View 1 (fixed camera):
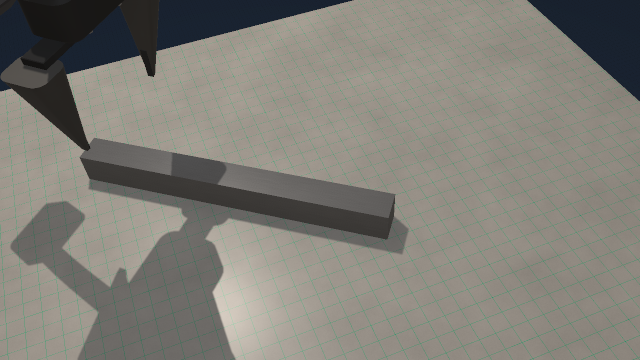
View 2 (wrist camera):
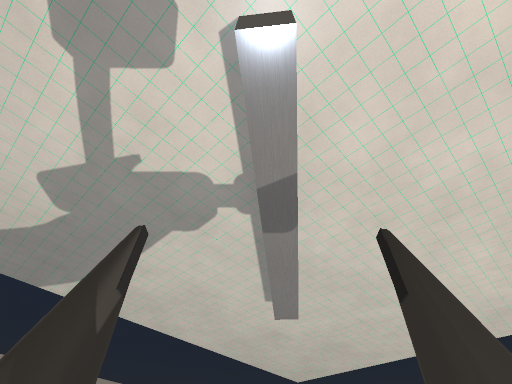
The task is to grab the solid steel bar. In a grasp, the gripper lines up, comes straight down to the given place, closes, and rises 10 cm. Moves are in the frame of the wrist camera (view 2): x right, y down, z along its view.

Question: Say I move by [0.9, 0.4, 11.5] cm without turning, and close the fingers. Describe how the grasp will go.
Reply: It's held firmly, and lifts cleanly.
